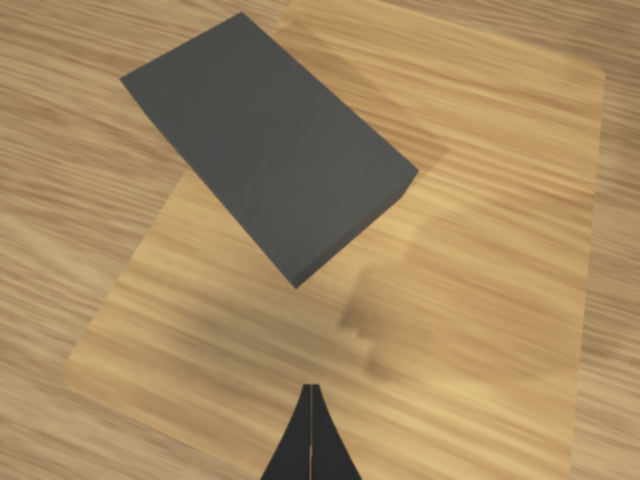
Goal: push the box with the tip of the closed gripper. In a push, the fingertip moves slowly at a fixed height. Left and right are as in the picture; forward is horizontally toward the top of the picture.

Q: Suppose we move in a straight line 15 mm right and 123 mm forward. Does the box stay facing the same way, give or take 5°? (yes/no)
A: no

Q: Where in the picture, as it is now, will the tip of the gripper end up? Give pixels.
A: [339, 145]

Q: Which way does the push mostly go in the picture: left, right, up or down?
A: up

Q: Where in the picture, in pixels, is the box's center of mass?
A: [266, 141]

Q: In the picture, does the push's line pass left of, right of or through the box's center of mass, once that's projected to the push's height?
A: Right of it
